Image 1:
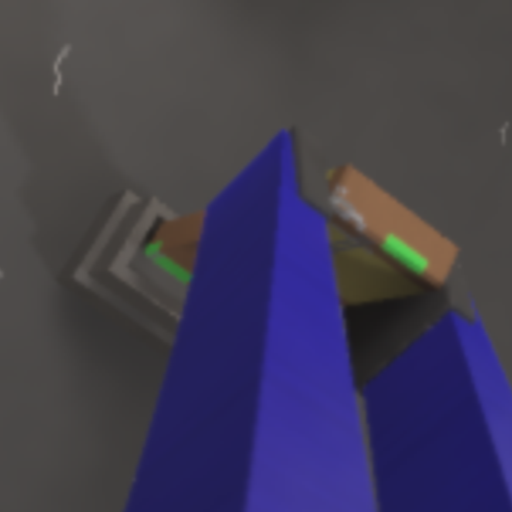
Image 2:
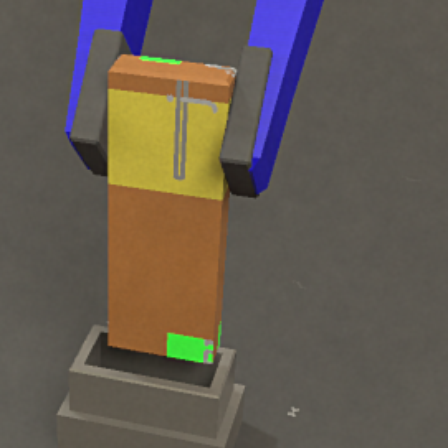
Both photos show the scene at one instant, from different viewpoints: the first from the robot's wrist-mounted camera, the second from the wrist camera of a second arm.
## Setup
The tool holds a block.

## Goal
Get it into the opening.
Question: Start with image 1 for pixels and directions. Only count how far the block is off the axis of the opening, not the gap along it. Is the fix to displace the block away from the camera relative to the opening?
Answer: Yes

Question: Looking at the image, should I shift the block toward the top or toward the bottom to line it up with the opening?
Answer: Shift it toward the bottom of the image.

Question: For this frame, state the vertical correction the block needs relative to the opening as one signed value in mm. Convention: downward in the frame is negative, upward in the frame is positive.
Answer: -1 mm
